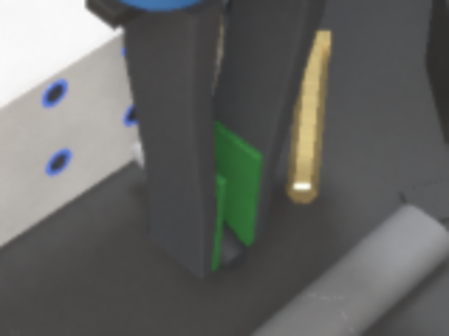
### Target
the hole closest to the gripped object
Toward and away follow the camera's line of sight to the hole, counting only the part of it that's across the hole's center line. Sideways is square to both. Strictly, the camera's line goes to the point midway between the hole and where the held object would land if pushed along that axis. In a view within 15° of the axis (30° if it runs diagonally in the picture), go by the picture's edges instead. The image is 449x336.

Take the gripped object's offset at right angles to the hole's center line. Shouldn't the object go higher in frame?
Yes
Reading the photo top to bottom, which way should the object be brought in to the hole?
Toward the top
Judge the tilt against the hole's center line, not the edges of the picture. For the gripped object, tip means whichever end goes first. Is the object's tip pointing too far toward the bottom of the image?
No
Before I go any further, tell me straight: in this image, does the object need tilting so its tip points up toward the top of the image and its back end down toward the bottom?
No
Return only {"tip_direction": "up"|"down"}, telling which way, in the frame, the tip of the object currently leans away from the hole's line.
{"tip_direction": "up"}
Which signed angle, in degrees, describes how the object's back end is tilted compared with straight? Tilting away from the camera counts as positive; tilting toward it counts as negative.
-4°
